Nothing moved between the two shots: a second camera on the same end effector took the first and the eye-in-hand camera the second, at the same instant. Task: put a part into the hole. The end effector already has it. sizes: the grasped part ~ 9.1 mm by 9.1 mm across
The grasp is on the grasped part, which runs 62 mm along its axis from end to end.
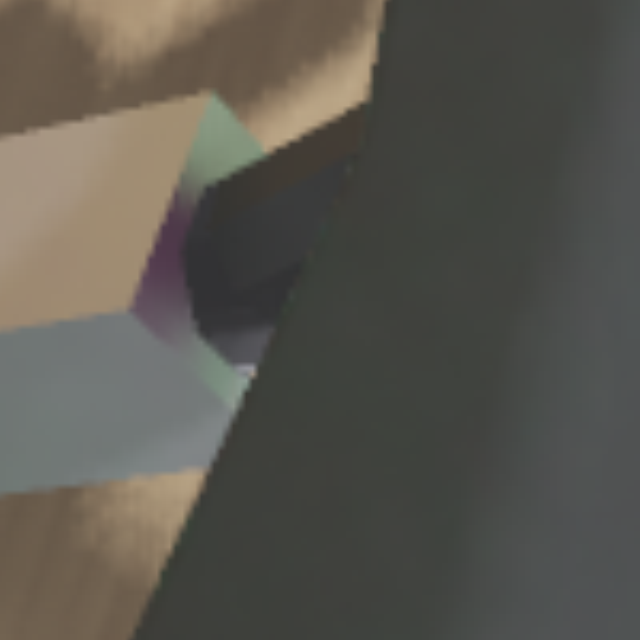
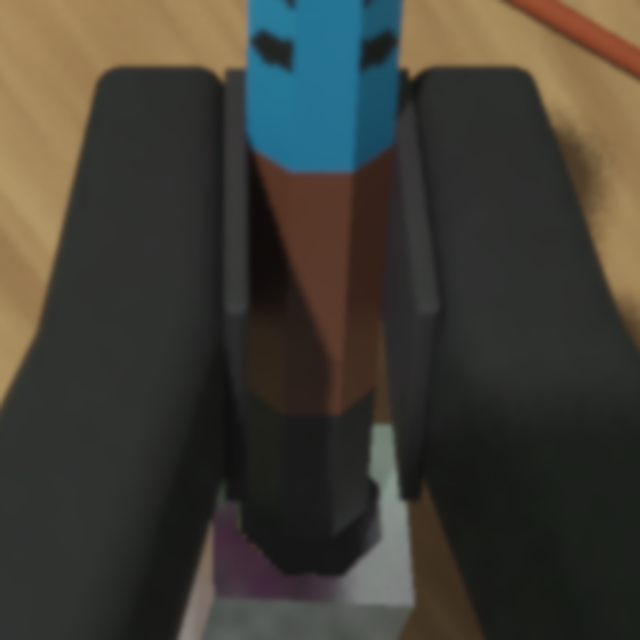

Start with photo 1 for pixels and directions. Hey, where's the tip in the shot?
(266, 252)
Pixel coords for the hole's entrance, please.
(247, 274)
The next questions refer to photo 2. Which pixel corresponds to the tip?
(304, 488)
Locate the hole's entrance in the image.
(310, 508)
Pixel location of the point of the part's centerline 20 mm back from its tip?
(312, 294)
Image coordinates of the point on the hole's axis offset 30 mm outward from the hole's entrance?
(389, 292)
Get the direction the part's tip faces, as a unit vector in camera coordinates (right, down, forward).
[0.00, 0.78, 0.62]
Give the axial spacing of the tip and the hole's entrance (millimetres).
1
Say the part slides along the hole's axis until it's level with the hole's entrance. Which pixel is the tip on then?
(301, 497)
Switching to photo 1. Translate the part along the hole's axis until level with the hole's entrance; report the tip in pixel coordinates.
(245, 256)
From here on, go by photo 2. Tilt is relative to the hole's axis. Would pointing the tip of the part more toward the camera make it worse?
Yes
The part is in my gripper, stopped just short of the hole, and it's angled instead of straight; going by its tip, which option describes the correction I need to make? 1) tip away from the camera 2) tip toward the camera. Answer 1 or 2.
1
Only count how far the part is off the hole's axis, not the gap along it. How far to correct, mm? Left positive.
-1 mm
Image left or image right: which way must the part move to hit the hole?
Image right
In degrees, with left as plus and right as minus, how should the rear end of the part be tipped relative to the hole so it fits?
-11°
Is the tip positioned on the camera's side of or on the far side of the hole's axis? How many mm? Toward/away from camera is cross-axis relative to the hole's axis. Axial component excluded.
1 mm to the far side
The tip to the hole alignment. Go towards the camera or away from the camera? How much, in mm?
1 mm towards
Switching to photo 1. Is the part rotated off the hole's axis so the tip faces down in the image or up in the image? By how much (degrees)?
15° down
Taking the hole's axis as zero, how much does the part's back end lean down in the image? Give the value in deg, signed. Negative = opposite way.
-15
